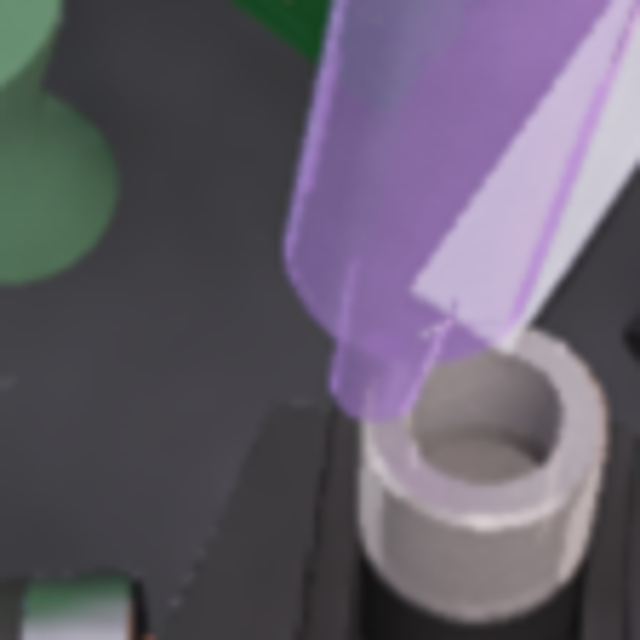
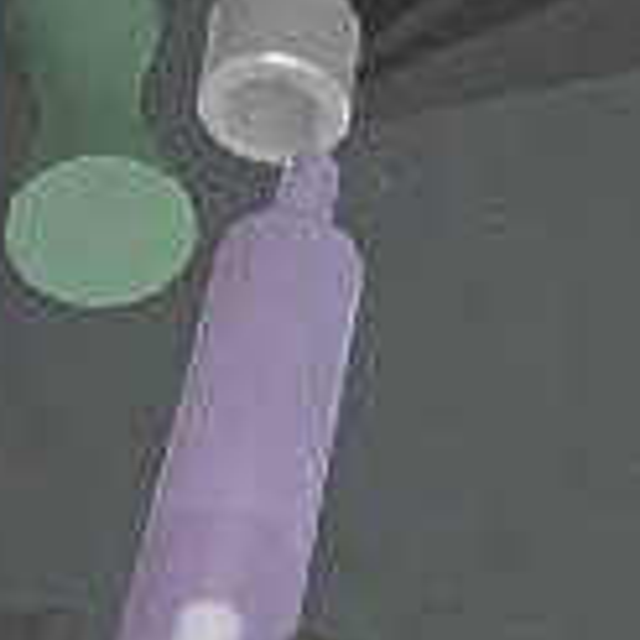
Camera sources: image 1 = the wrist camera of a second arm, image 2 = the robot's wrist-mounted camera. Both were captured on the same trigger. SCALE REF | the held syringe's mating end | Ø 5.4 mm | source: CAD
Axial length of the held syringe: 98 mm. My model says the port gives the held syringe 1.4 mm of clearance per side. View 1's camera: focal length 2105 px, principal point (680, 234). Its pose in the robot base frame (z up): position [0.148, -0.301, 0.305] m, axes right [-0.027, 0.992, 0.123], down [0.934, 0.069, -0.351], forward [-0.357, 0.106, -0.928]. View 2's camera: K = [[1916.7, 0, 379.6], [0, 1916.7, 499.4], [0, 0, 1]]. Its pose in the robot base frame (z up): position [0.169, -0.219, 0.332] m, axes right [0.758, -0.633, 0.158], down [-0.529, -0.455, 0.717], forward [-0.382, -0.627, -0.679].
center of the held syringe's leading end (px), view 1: (374, 385)
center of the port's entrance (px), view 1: (485, 416)
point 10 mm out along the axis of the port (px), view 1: (496, 305)
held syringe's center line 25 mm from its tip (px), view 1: (463, 86)
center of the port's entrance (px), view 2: (273, 114)
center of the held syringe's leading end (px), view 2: (312, 168)
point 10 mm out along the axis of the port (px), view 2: (261, 205)
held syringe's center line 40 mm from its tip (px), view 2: (231, 529)
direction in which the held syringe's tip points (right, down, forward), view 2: [0.12, -0.75, 0.65]
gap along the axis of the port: 1.4 mm
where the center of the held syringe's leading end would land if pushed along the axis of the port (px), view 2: (313, 156)
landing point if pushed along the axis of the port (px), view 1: (374, 400)
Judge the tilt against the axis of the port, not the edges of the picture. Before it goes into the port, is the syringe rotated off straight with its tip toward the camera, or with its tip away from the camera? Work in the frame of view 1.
It's rotated with its tip away from the camera.
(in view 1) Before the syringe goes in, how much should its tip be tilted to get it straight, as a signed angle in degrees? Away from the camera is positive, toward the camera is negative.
-2°
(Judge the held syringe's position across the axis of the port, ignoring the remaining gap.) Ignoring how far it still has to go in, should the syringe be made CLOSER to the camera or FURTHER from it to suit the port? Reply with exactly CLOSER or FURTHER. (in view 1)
CLOSER
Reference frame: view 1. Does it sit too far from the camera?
Yes.
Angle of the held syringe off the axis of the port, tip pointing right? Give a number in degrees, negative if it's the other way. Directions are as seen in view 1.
-8
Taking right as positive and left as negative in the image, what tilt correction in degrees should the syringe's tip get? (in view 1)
8°
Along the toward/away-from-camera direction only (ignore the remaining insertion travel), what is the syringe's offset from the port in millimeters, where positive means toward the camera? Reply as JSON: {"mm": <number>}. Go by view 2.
{"mm": -4.4}
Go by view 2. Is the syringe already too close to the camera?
No
